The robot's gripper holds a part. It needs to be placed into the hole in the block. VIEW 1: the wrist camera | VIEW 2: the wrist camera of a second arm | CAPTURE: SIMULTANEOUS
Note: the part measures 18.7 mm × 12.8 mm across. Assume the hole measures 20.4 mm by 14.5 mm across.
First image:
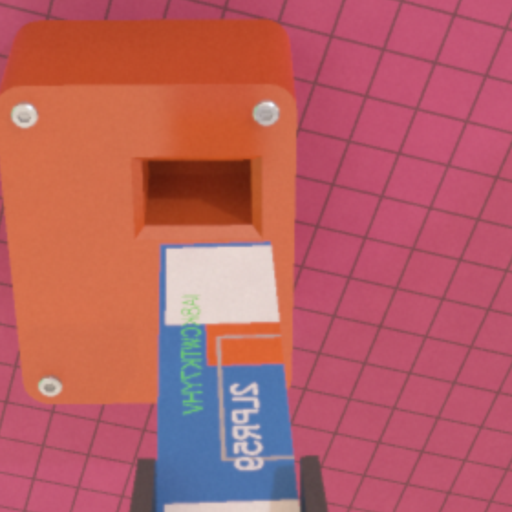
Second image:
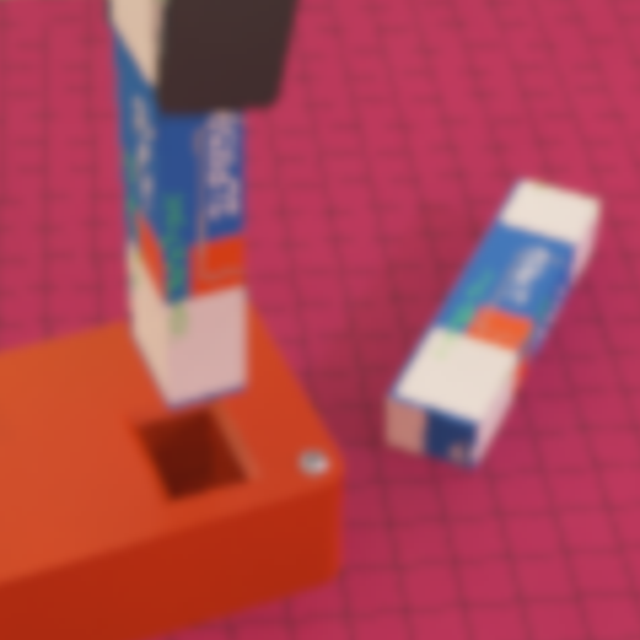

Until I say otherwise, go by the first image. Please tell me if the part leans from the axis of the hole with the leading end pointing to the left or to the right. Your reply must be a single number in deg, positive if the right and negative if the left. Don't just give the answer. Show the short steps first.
Leading end at (215, 273)
50 mm back along its center line: (225, 477)
If it were straight, that would be at (215, 478)
The difference has a component of 10.0 px to the right
At about 7.1 px/mm, that's 10.0 / 7.1 = 1.4 mm
Its back end leans asin(1.4 / 50) = 2° that way, so its leading end points to the left
So: -2
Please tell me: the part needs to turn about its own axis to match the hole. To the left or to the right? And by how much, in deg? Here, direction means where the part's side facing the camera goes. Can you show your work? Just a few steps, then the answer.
Across its leading end, its midline runs from (161, 274) to (270, 271)
Matched to the hole, that would run from (161, 274) to (270, 271)
So it's rolled about 0°
So: 0°
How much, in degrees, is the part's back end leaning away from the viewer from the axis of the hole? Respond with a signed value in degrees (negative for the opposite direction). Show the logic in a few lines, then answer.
If it were straight, the part would be seen about 35° from end-on
It's seen about 35° from end-on
Its back end leans 35 - 35 = 0°
So: 0
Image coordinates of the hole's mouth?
(197, 198)
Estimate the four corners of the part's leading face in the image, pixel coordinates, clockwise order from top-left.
(159, 243), (270, 240), (270, 302), (162, 305)
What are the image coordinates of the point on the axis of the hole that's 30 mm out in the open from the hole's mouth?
(195, 294)
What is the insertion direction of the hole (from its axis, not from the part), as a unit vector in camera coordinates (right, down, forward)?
[-0.02, -0.52, 0.86]
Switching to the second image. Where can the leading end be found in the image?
(187, 363)
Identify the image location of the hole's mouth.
(190, 445)
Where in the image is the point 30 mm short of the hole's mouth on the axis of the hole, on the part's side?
(183, 317)
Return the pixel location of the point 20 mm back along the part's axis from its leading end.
(184, 271)
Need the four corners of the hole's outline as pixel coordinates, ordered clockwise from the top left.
(133, 418), (209, 397), (249, 472), (171, 495)
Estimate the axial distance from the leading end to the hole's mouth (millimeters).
23.0
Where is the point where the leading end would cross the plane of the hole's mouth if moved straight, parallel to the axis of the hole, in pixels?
(193, 459)
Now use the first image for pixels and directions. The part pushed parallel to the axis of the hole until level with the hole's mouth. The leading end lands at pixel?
(216, 201)
